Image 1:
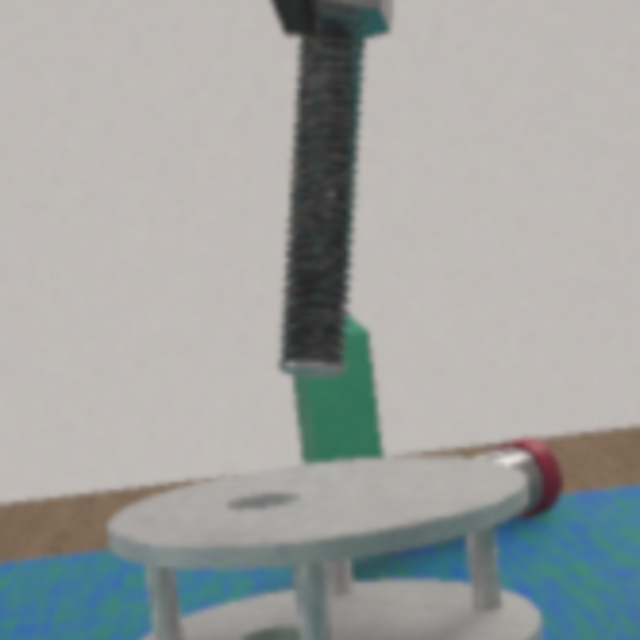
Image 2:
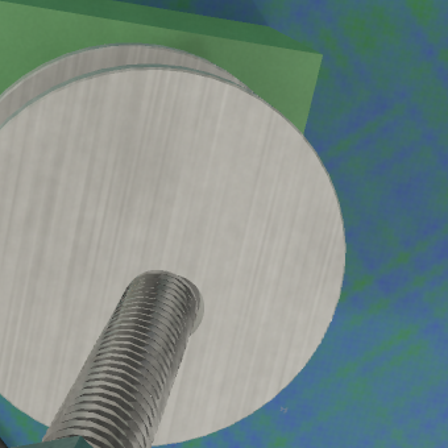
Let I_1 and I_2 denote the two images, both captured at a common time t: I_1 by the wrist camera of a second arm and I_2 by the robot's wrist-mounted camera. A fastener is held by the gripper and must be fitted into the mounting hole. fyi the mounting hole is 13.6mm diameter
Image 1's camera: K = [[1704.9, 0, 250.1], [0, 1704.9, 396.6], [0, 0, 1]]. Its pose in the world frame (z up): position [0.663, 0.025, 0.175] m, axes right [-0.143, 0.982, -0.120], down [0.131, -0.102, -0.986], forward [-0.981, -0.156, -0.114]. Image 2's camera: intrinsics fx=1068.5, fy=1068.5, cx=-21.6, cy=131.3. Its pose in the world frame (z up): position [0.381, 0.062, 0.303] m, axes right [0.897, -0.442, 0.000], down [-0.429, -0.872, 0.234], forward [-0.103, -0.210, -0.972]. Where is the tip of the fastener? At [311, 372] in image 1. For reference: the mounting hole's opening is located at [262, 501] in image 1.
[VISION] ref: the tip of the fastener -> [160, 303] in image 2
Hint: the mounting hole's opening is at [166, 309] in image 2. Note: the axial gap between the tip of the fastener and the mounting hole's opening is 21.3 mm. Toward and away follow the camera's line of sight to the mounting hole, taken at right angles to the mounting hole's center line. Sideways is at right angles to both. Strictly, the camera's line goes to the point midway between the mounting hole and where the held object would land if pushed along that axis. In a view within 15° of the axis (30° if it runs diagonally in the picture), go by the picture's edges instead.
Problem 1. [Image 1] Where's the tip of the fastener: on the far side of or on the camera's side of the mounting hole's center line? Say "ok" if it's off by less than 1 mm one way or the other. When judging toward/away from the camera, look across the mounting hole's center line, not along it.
camera's side

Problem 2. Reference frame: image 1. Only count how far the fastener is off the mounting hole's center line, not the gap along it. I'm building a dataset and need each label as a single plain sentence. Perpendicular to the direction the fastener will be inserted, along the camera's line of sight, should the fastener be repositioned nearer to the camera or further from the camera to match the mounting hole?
It should be repositioned further from the camera.

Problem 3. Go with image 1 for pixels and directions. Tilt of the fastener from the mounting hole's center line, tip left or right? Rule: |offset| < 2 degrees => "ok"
left

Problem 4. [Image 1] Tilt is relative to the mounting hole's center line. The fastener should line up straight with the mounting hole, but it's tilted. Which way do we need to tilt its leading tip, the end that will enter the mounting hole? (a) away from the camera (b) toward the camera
a

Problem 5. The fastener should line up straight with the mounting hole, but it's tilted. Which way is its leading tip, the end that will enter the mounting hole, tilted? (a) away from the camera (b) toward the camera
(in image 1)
b
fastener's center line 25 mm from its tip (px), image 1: [320, 228]
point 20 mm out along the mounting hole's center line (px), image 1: [247, 386]
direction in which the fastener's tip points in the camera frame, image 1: [-0.07, 0.99, -0.15]
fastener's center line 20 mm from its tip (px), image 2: [137, 356]
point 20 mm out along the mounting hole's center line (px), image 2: [187, 358]
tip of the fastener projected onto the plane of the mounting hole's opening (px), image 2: [140, 256]
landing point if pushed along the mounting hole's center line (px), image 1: [326, 495]
